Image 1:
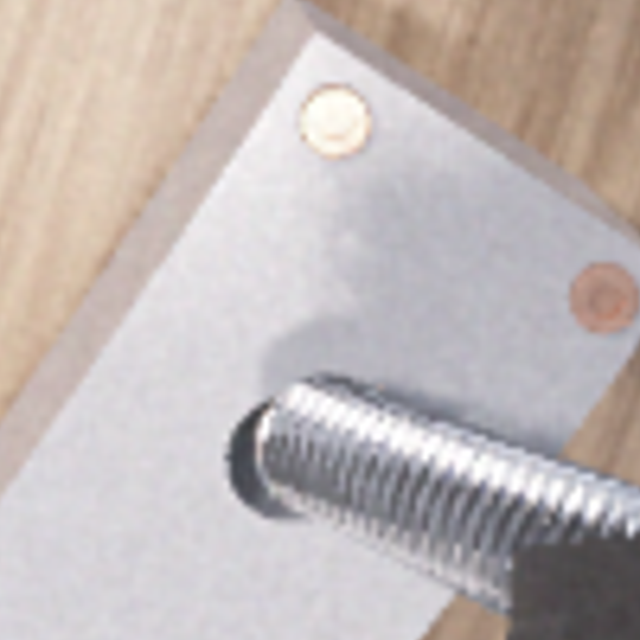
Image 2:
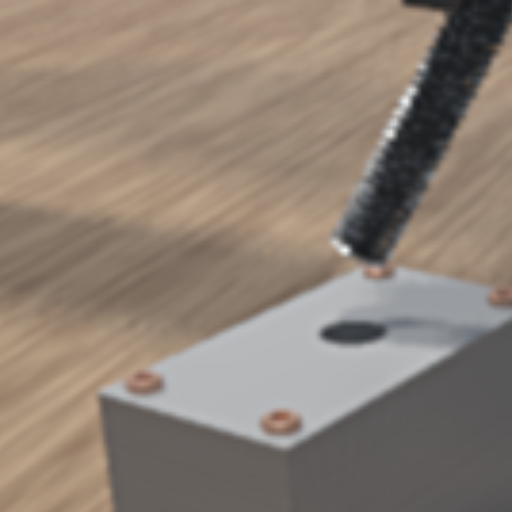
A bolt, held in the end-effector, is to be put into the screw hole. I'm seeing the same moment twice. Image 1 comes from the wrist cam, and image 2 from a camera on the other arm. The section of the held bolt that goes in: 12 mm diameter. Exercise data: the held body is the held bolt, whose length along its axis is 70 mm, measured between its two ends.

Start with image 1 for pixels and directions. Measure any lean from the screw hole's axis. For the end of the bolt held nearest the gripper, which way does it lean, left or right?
right

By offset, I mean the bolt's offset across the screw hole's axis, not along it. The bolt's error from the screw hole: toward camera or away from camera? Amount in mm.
Toward camera, 6 mm.

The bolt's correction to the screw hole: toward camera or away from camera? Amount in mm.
Away from camera, 6 mm.

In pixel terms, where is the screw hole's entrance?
[294, 459]

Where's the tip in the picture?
[313, 439]

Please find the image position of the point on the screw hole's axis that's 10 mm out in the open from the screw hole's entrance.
[299, 498]

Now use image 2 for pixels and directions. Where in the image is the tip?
[357, 253]

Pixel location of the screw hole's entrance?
[353, 332]

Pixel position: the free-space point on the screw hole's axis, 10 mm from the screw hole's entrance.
[350, 280]

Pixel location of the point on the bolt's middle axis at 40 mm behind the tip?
[462, 53]

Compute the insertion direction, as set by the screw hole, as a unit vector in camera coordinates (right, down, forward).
[0.01, 0.88, 0.47]

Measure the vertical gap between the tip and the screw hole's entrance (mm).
13 mm

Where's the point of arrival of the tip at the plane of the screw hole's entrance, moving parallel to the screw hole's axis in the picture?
[360, 319]

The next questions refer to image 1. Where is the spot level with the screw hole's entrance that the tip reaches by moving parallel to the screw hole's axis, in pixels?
[305, 392]

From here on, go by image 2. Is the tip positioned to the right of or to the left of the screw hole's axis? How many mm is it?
right, 1 mm
